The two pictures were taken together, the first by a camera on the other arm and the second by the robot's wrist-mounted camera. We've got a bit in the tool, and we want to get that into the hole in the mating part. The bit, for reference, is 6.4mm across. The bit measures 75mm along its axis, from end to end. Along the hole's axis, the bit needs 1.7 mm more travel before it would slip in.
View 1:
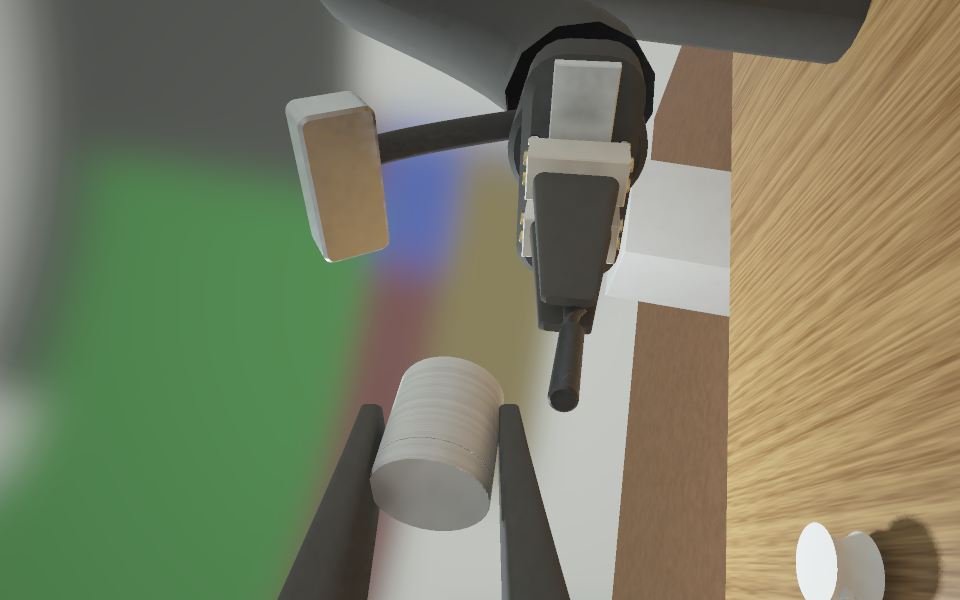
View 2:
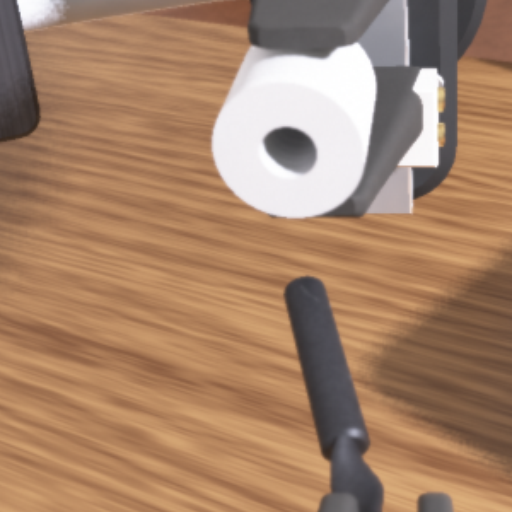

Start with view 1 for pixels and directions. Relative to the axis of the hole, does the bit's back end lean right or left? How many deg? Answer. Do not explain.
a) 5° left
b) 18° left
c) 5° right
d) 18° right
c
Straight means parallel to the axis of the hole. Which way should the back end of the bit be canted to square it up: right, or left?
It should be canted left.
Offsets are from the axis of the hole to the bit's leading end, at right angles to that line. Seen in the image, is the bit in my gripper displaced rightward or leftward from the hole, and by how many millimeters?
Rightward, 22.7 mm
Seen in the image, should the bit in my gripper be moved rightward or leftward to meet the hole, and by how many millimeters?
Leftward, 22.7 mm
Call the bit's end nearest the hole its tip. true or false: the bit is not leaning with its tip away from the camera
true
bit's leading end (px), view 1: [562, 400]
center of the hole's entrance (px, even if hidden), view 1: [451, 394]
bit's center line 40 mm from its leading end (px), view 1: [573, 322]
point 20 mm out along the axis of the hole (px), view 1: [466, 331]
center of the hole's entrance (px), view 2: [288, 152]
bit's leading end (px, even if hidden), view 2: [304, 290]
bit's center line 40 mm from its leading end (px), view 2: [356, 488]
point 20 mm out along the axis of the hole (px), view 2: [267, 226]
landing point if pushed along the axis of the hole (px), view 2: [305, 283]
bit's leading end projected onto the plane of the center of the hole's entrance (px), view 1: [562, 406]
